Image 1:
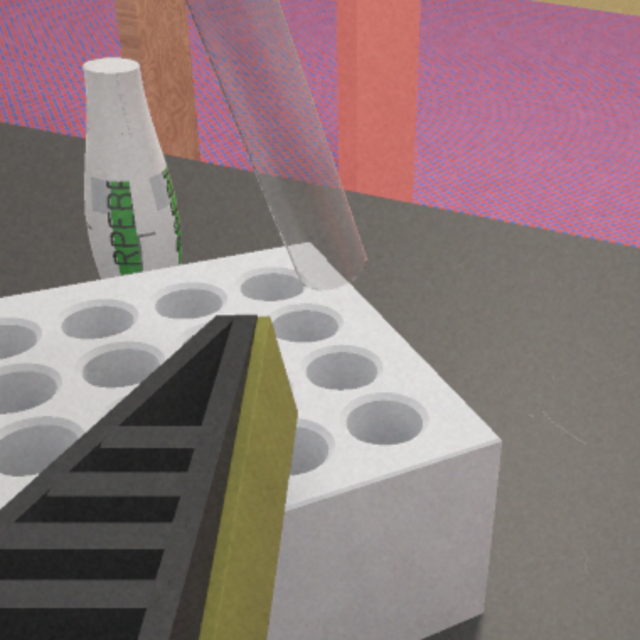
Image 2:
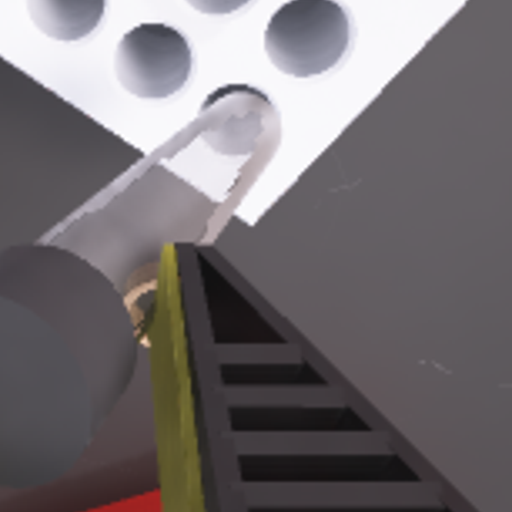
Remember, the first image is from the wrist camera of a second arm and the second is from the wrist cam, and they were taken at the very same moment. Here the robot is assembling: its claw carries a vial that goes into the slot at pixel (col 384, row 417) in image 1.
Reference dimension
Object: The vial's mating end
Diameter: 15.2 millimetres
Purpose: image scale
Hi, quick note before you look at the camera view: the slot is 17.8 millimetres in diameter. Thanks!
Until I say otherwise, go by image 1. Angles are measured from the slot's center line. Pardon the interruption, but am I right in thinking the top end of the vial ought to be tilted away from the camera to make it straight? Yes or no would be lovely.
Yes
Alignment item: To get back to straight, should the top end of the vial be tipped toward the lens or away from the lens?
The top end should be tipped 6° away from the lens.
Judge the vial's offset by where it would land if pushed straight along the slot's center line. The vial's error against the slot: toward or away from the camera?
Away
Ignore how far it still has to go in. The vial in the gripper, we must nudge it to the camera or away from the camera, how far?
To the camera, 7 mm.
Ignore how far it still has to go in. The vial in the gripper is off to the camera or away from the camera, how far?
Away from the camera, 7 mm.
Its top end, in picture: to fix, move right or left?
right
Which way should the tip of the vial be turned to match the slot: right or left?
Left
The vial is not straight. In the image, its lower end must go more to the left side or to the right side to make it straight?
left
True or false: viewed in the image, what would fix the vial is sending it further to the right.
True
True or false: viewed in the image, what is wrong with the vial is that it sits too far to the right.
False
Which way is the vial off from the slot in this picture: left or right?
left
